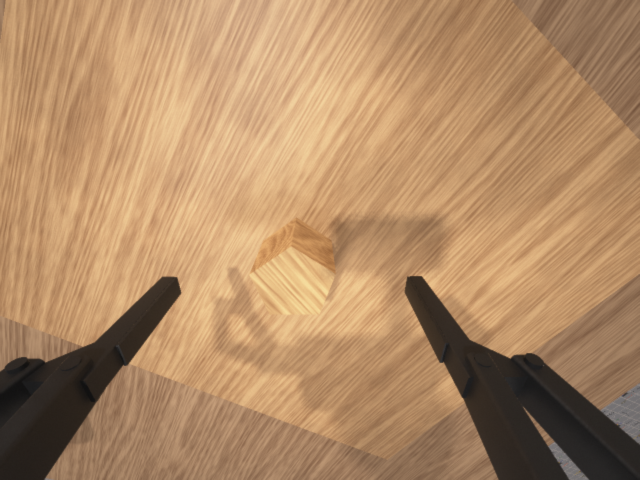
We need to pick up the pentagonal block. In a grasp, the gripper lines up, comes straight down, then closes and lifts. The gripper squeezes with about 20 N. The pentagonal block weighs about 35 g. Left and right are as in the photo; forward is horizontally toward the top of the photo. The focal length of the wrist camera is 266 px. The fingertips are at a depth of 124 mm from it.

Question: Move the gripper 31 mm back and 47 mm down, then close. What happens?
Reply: It's held firmly, and lifts cleanly.
